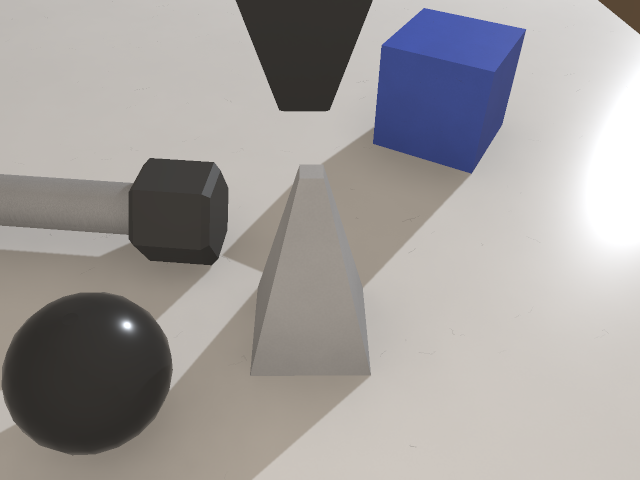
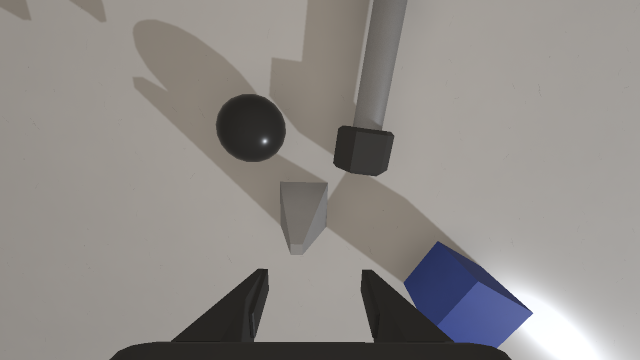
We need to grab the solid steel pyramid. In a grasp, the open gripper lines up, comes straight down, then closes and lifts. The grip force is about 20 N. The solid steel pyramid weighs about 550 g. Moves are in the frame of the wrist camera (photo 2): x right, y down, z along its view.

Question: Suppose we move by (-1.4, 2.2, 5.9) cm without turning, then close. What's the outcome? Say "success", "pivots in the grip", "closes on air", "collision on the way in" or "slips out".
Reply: closes on air

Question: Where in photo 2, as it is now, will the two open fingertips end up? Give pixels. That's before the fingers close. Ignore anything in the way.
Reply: (267, 274) and (329, 274)

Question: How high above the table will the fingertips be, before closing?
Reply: 6.0 cm

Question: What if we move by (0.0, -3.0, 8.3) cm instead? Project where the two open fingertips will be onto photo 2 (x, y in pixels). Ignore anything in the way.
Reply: (290, 203) and (343, 204)

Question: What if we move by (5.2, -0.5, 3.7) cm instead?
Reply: (356, 247) and (426, 247)
